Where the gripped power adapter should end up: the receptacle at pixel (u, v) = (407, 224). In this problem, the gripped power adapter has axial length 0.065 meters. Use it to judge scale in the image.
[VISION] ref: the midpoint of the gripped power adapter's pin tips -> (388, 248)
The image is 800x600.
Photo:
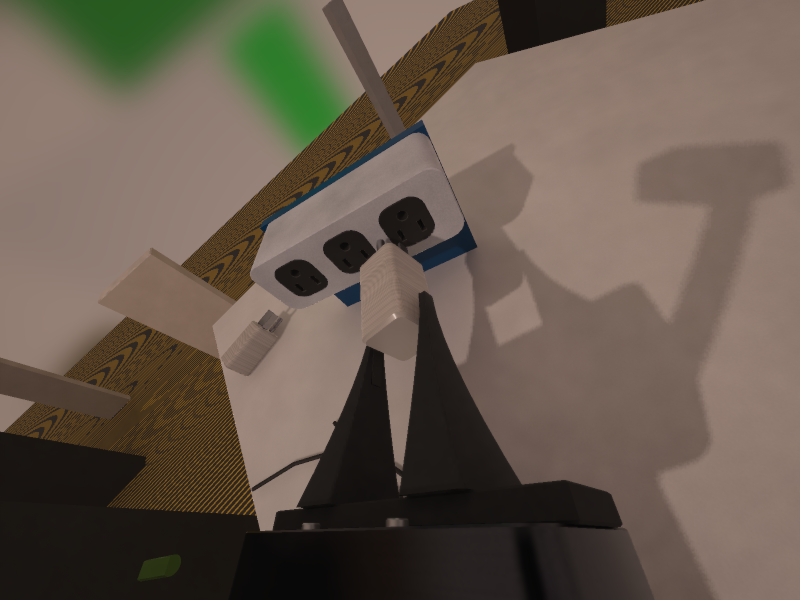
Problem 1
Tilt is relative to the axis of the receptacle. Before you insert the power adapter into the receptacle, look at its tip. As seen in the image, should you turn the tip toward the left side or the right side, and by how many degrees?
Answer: The right side, 2 degrees
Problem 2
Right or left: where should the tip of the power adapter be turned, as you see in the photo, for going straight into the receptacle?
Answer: right
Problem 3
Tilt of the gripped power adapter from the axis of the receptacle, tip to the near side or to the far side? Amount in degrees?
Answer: 2 degrees to the far side
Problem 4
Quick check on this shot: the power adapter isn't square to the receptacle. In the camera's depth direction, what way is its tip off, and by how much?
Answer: Away from the camera, 2°
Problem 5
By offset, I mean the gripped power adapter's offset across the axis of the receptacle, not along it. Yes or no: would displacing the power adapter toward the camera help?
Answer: Yes
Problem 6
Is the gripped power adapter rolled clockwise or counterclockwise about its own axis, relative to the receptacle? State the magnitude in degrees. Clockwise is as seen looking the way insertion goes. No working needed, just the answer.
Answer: 16 degrees counterclockwise
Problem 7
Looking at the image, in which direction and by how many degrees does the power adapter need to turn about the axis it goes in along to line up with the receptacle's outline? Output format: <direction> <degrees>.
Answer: clockwise 16
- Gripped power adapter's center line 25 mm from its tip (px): (392, 276)
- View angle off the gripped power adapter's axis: 35 degrees
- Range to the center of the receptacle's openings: 16.3 cm
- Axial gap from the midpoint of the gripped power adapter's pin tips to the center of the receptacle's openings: 4.8 mm
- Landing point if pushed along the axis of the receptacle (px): (387, 242)
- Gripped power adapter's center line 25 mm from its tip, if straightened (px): (391, 278)
